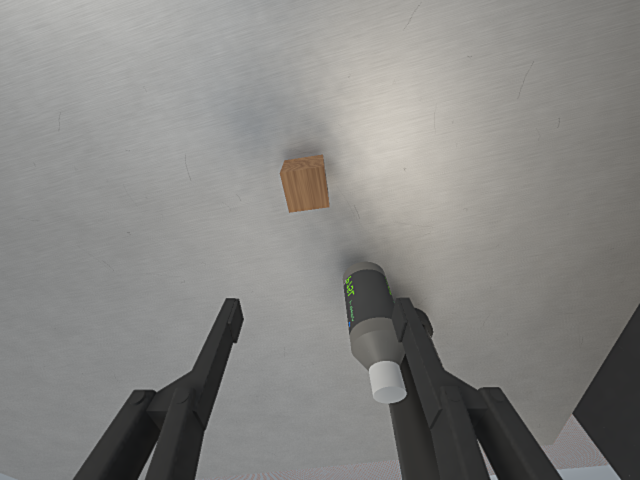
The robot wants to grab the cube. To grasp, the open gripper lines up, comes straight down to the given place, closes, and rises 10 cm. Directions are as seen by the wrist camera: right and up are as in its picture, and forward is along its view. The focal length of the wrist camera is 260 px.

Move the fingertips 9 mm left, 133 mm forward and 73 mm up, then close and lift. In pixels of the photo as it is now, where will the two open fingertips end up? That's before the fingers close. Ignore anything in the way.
(272, 202) and (347, 202)

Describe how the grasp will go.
It slips out as the fingers close.
